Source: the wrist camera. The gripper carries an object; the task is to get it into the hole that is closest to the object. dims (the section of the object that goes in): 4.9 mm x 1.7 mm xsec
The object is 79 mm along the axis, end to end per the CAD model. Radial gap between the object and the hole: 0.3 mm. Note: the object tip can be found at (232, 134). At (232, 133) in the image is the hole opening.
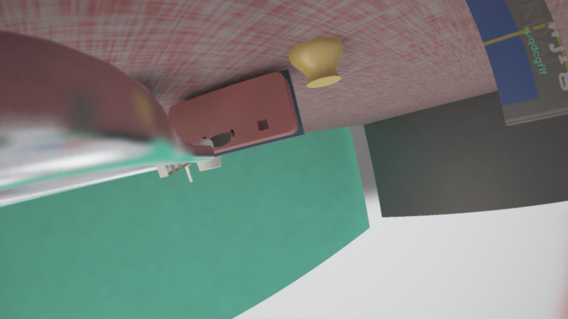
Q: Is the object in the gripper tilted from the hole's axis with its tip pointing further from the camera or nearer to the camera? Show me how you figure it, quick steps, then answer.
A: Tip at (232, 134)
50 mm back along its center line: (196, 150)
If it were straight, that would be at (192, 130)
The difference has a component of 5.2 px nearer to the camera
At about 1.84 px/mm, that's 5.2 / 1.84 = 2.8 mm
Its rear end leans asin(2.8 / 50) = 3° that way, so its tip points further from the camera
Answer: Further

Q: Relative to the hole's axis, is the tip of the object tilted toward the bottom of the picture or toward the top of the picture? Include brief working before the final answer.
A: Tip at (232, 134)
50 mm back along its center line: (196, 150)
If it were straight, that would be at (192, 130)
The difference has a component of 19.5 px toward the bottom of the picture
At about 2.16 px/mm, that's 19.5 / 2.16 = 9.0 mm
Its rear end leans asin(9.0 / 50) = 10° that way, so its tip points toward the top of the picture
Answer: Up

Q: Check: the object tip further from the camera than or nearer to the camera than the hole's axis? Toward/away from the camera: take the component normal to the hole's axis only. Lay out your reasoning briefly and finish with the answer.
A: Tip at (232, 134), hole at (232, 133)
Gap along the axis ≈ 9.1 mm
Pushed straight in, it lands at (237, 135)
Its miss has a component of 4.8 px nearer to the camera
Scale that way ≈ 1.38 px/mm
Offset = 4.8 / 1.38 = 3.5 mm
Answer: Nearer
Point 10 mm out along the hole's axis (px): (226, 132)
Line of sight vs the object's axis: 21 deg
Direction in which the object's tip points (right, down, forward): [0.15, -0.23, 0.96]
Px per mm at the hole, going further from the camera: 1.4
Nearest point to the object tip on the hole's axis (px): (227, 132)
